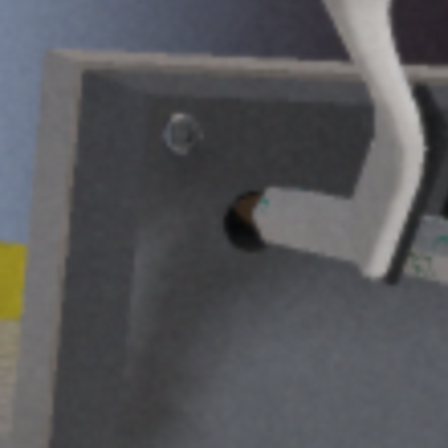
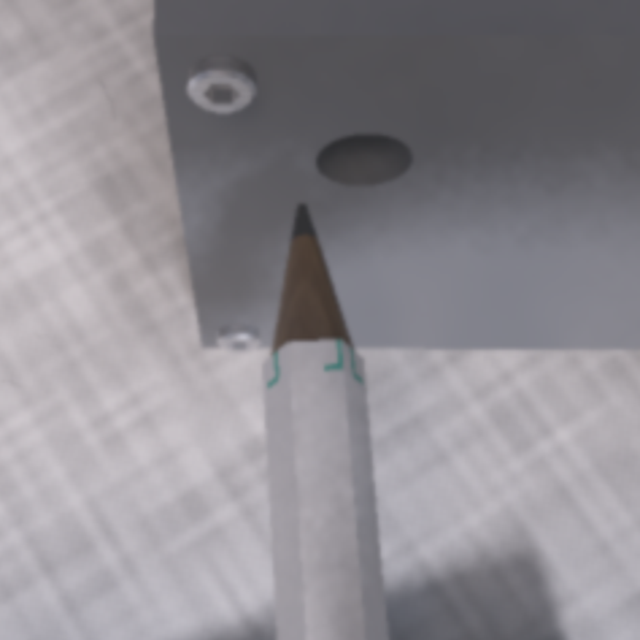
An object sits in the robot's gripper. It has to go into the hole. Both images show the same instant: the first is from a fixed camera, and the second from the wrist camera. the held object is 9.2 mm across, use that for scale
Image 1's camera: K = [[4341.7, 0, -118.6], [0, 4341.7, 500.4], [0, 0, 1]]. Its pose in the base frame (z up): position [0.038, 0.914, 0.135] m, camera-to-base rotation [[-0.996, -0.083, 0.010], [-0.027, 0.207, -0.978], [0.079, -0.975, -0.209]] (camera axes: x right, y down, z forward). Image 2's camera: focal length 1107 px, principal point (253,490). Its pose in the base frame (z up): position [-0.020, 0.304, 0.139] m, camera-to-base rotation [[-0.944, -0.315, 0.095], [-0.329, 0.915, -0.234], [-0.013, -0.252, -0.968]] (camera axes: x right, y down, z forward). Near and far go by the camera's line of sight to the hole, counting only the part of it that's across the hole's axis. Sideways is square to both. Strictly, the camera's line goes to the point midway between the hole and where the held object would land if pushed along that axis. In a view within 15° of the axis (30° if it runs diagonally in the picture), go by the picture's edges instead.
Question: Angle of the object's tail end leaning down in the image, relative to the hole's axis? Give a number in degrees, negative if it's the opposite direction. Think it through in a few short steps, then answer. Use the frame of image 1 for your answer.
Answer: Leading end at (234,204)
50 mm back along its center line: (384,237)
If it were straight, that would be at (363,261)
The difference has a component of 30.0 px up in the image
At about 7.06 px/mm, that's 30.0 / 7.06 = 4.2 mm
Its tail end leans asin(4.2 / 50) = 5° that way, so its leading end points down in the image
Answer: -5
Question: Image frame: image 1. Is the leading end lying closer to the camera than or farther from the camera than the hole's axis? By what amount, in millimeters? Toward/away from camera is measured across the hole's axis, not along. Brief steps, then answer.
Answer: Image 1: leading end at (234,204), hole at (253,222)
Image 2: leading end at (301,205), hole at (364,161)
Let g be the gap along the axis, d the offset away from image 1's camera, and s the offset downward in image 1
s ≈ -1.2 mm
In image 1 it looks -3.7 mm out along the axis: 0.41 g + 0.91 d = -3.7
In image 2 it looks 3.8 mm out along the axis: 0.86 g + 0.22 d + 0.47 s = 3.8
Solving: g = 6.9 mm, d = -7.2 mm
Answer: closer, 7.2 mm
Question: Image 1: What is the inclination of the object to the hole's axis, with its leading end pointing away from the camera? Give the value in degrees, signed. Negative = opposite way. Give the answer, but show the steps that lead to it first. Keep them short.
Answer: If it were straight, the object would be seen about 24° from end-on
It's seen about 26° from end-on
Its tail end leans 26 - 24 = 2° farther from the camera, so its leading end points closer to the camera
Answer: -2
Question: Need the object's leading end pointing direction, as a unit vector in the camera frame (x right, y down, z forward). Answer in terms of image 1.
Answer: [-0.35, -0.16, 0.92]
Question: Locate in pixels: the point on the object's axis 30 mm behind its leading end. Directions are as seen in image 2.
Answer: (323,510)
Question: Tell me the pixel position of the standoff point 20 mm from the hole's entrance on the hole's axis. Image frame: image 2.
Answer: (367,351)
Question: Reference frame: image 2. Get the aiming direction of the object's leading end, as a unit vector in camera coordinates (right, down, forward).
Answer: [-0.05, -0.95, 0.32]
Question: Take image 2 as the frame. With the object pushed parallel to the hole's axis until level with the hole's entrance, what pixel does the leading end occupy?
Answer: (301,140)
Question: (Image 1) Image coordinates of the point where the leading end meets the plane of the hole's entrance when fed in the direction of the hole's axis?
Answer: (217,197)
